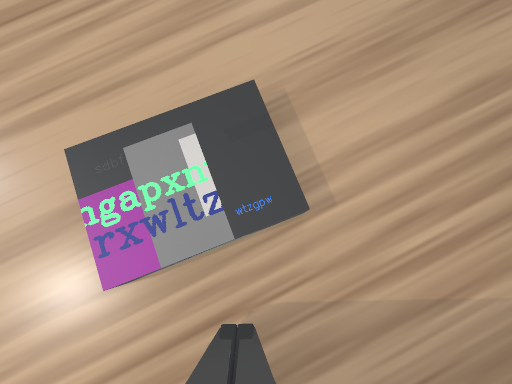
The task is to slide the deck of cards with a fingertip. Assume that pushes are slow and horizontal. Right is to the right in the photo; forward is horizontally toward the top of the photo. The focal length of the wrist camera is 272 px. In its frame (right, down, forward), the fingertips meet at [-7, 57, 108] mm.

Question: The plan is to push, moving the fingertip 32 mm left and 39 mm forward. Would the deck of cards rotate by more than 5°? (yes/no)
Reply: yes

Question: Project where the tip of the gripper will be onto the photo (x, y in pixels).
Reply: [163, 234]

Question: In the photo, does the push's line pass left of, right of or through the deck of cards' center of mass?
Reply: Left of it

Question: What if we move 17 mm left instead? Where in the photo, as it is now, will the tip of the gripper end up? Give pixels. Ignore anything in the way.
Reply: [195, 334]

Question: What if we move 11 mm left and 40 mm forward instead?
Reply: [212, 233]
